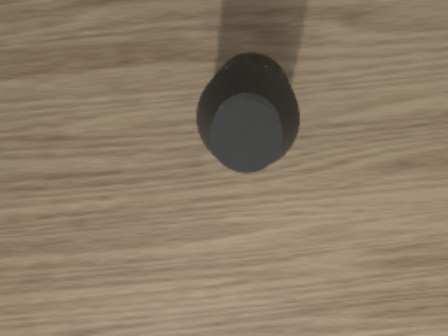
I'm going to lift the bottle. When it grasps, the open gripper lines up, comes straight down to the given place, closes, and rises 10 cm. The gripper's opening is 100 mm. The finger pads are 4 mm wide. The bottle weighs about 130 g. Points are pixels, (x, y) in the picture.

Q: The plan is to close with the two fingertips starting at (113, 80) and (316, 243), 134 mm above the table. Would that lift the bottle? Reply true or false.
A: false
